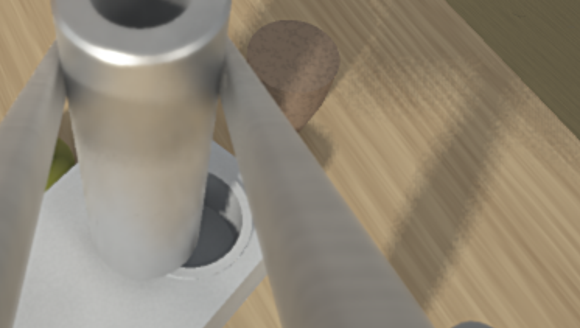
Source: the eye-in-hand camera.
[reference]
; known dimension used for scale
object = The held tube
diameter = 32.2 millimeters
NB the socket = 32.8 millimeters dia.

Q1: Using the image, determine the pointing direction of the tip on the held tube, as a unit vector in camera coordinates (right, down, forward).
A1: [0.02, 0.57, 0.82]
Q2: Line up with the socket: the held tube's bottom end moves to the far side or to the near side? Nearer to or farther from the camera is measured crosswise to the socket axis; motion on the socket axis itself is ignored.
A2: far side
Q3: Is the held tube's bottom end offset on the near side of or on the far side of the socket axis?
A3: near side
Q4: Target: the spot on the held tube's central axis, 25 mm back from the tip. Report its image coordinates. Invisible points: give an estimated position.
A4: [144, 187]
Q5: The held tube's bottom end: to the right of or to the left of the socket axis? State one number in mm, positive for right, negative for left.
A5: -12.7
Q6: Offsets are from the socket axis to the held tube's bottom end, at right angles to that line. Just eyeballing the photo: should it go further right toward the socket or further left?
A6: It should go further right.
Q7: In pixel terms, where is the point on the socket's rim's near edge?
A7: [186, 267]
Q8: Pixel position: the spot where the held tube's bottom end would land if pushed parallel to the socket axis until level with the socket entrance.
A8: [144, 229]
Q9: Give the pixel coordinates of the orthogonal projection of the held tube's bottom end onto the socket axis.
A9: [188, 212]
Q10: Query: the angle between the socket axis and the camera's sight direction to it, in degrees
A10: 25
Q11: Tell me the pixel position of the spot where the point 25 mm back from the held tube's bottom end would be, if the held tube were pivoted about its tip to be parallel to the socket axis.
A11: [144, 187]
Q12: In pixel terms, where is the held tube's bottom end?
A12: [144, 226]
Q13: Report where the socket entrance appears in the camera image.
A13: [188, 215]
